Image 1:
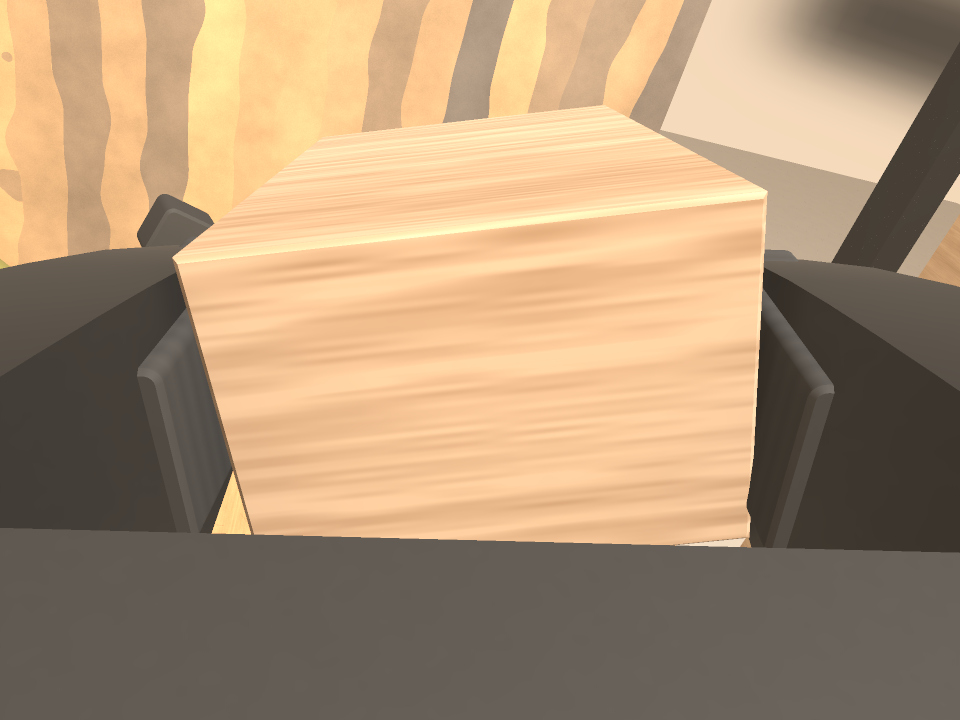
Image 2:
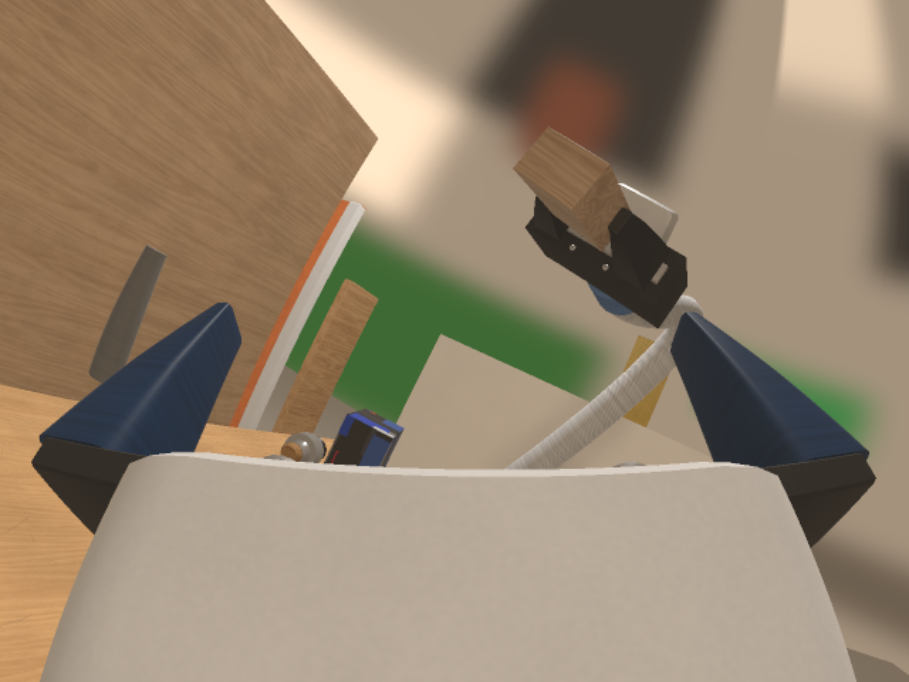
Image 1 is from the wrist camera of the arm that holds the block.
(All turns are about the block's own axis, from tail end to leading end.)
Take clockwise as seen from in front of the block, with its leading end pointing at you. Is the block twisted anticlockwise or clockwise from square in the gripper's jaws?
Clockwise
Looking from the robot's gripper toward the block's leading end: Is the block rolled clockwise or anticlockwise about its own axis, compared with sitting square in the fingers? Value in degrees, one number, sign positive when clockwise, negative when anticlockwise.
-7
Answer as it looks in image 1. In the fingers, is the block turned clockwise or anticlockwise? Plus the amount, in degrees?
Anticlockwise, 7°
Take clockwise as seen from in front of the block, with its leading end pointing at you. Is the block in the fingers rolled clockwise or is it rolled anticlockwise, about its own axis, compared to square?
Clockwise
